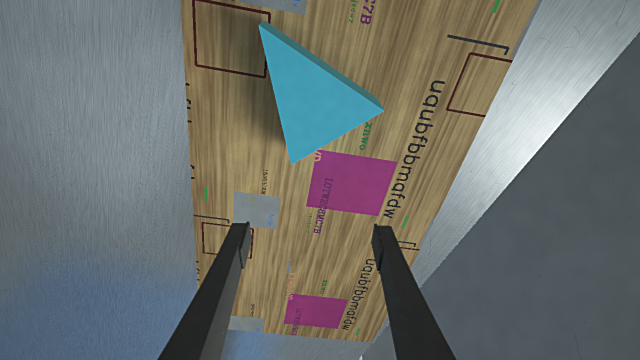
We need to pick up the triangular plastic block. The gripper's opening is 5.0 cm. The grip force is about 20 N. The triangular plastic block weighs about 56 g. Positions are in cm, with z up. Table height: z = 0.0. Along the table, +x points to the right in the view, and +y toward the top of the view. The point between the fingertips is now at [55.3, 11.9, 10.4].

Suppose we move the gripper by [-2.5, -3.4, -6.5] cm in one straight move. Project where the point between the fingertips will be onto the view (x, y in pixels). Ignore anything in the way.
[276, 203]

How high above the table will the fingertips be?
3.9 cm

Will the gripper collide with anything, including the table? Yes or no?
No
